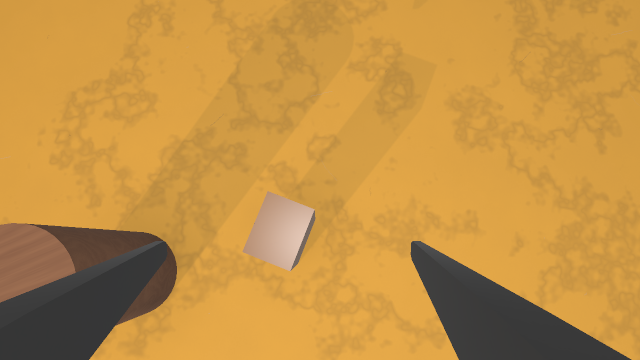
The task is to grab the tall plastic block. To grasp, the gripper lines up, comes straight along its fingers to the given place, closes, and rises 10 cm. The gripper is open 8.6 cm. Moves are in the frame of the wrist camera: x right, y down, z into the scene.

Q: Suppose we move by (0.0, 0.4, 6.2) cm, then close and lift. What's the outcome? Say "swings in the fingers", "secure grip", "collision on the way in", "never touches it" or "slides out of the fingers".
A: secure grip
